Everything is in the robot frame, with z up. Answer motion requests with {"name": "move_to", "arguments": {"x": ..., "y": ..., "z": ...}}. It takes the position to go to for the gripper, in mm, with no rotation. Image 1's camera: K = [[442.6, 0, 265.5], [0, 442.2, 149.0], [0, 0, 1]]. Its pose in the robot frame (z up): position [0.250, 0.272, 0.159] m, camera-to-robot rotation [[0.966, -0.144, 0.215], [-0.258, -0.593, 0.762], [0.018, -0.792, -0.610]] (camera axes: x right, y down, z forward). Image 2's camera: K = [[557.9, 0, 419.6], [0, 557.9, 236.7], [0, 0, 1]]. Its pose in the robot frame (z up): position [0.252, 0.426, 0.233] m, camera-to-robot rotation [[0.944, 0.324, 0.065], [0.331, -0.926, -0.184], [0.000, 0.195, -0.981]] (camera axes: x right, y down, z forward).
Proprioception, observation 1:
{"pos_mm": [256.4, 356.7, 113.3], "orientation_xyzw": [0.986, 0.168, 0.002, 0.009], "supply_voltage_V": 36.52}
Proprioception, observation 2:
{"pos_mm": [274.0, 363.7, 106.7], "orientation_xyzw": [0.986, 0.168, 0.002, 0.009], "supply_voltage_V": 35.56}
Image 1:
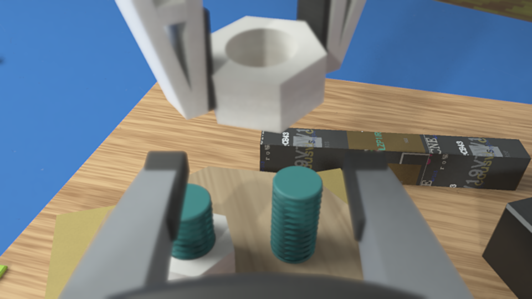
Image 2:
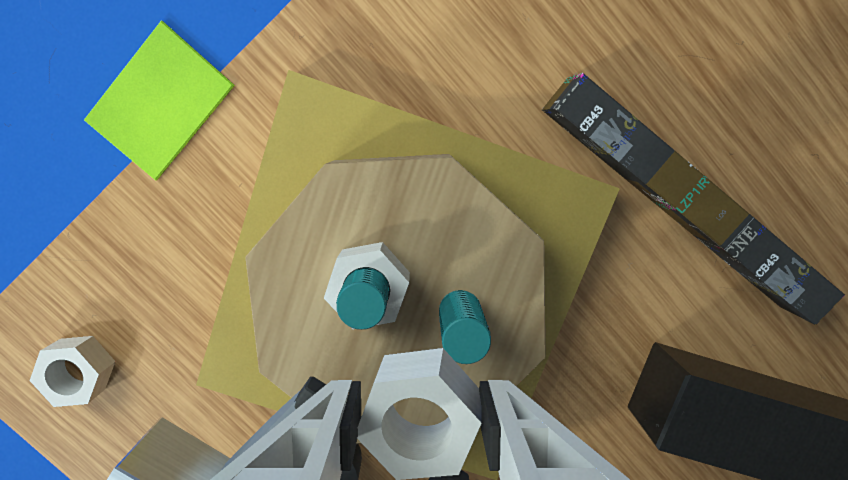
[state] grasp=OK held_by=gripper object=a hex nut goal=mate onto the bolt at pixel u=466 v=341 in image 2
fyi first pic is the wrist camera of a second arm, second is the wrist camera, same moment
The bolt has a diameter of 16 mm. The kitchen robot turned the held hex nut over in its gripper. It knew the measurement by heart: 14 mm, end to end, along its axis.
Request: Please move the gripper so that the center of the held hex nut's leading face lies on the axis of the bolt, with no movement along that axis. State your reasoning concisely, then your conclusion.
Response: Now at [274.0, 363.7, 106.7]
Move by [12.8, 5.1, 0.0]
x: 274.0 + 12.8 = 286.8
y: 363.7 + 5.1 = 368.8
z: 106.7 + 0.0 = 106.7
=> {"name": "move_to", "arguments": {"x": 286.8, "y": 368.8, "z": 106.7}}
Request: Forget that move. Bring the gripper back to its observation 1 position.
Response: {"name": "move_to", "arguments": {"x": 256.4, "y": 356.7, "z": 113.3}}
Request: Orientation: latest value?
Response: [0.986, 0.168, 0.002, 0.009]
